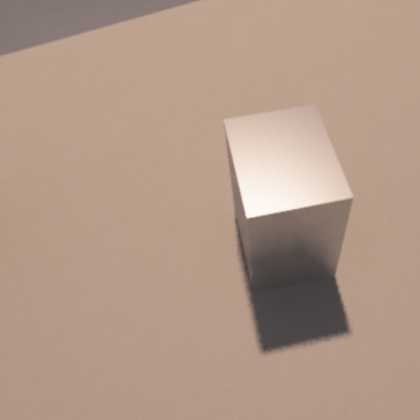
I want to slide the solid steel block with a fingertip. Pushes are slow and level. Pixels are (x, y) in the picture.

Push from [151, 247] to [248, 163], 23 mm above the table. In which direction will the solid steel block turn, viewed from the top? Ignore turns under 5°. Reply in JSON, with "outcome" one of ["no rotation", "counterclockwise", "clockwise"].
{"outcome": "clockwise"}
